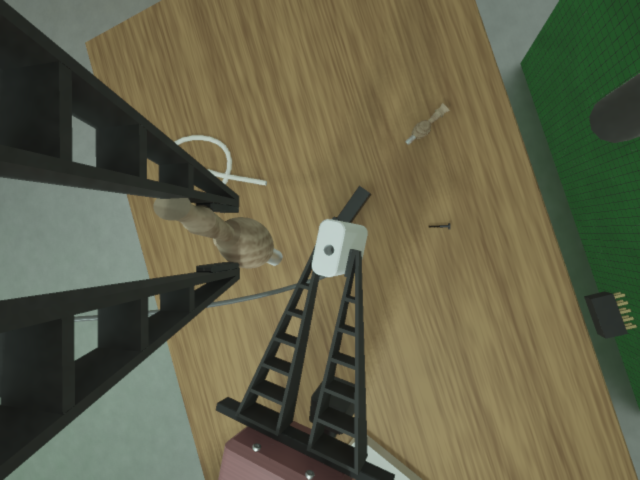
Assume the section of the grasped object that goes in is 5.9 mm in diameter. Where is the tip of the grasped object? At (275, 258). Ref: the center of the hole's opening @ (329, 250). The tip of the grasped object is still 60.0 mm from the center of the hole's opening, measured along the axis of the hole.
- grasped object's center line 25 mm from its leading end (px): (240, 240)
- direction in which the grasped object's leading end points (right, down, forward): [0.35, 0.27, 0.90]
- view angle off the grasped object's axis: 31°
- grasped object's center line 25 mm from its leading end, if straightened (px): (236, 260)
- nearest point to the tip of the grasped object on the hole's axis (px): (271, 251)
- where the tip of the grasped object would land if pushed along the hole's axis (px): (332, 254)
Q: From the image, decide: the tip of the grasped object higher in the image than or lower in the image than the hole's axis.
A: lower
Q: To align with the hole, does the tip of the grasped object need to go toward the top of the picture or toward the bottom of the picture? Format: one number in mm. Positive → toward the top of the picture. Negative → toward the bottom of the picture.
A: +2.6
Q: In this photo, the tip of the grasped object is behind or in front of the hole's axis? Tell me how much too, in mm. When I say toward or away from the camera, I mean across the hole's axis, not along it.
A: 1.8 mm in front
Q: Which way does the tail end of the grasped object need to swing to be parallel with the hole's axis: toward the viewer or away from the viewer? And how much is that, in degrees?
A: 2° away
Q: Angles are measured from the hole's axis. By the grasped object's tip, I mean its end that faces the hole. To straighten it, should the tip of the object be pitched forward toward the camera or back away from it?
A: The tip should be pitched forward toward the camera.
